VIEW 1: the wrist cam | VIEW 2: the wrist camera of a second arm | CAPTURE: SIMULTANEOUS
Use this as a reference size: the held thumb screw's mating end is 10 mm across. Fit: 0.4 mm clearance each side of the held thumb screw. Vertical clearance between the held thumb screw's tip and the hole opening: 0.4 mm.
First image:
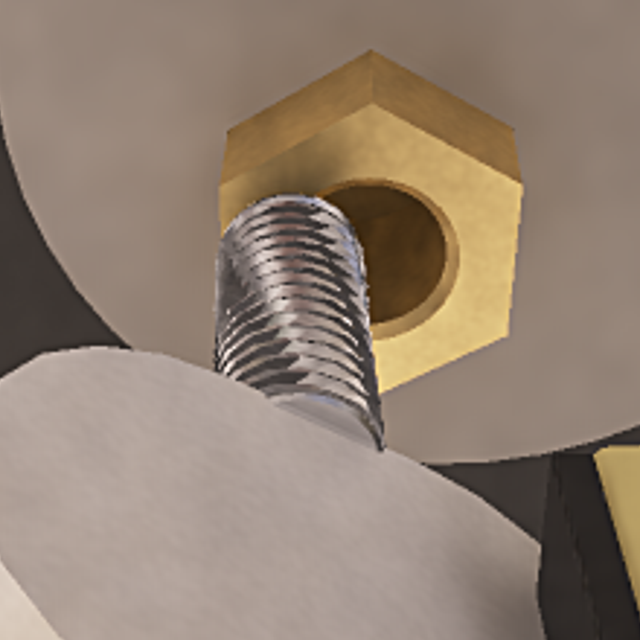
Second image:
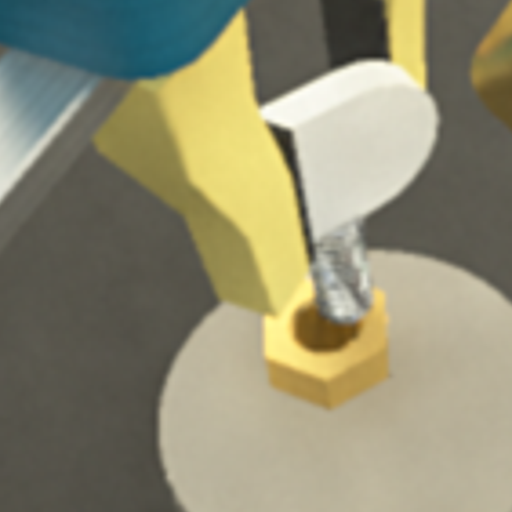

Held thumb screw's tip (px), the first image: [289, 256]
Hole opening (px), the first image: [366, 262]
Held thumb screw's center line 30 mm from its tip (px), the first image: [301, 542]
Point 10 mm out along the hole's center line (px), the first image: [367, 342]
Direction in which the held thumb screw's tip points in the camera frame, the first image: [0.04, -0.64, 0.76]
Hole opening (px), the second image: [325, 323]
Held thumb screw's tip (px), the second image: [344, 300]
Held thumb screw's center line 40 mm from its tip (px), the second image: [317, 142]
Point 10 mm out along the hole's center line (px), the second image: [321, 285]
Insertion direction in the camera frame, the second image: [-0.04, 0.71, 0.71]
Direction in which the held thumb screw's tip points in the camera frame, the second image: [-0.02, 0.67, 0.74]
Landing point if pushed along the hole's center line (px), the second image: [345, 302]
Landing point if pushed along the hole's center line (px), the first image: [289, 253]
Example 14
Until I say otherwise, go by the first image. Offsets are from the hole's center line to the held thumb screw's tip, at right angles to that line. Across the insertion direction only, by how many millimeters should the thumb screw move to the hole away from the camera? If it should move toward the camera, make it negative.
+1 mm
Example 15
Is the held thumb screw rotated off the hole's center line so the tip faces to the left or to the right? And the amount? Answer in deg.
Left, 3.2°
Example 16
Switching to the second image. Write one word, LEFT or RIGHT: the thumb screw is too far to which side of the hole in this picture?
RIGHT
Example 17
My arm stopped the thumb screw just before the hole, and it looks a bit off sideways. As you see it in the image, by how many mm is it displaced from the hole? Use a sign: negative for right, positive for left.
-4 mm
